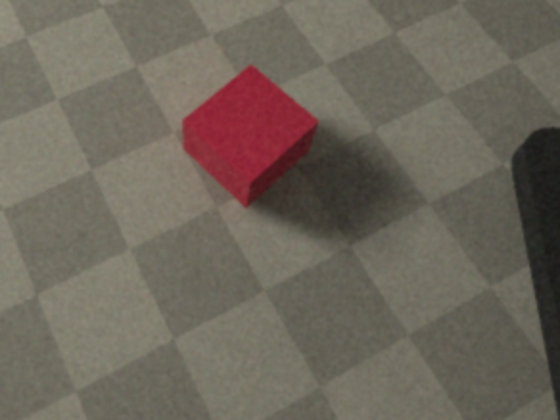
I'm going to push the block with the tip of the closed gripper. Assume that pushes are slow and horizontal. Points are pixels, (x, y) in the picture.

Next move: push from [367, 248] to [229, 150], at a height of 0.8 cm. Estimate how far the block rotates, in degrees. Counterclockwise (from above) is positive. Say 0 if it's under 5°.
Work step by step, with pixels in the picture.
In the picture, it goes mostly left.
The center of mass is at [248, 135].
The push's line passes below the center of mass.
Pushing left, below the center of mass, turns it clockwise.
Answer: -43
